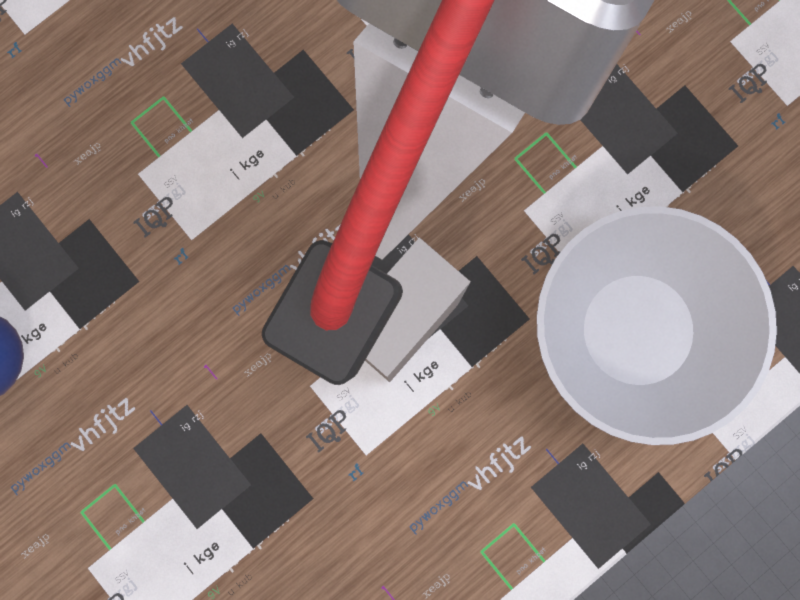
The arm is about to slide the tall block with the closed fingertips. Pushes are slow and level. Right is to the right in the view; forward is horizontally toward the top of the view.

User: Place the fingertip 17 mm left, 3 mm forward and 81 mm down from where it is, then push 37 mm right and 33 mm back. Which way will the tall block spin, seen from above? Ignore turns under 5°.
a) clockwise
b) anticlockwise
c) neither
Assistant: a
